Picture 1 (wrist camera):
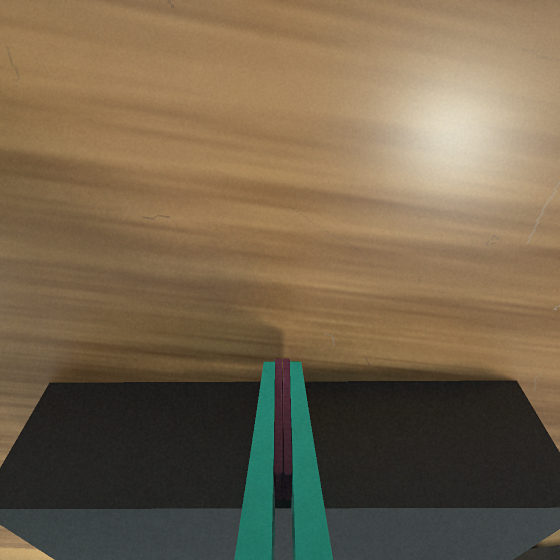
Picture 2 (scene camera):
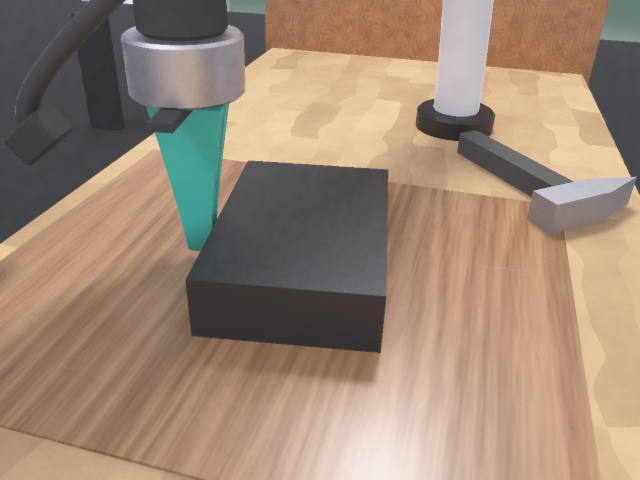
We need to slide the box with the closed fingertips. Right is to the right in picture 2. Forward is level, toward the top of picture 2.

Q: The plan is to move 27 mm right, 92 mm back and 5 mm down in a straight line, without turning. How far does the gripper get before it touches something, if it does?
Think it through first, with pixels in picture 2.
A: Path of the gripper's tip: (202, 247) to (221, 334)
Height above the table: 9 mm to 4 mm
After 13 mm, a finger hits the box at (215, 223).
Answer: About 13 mm
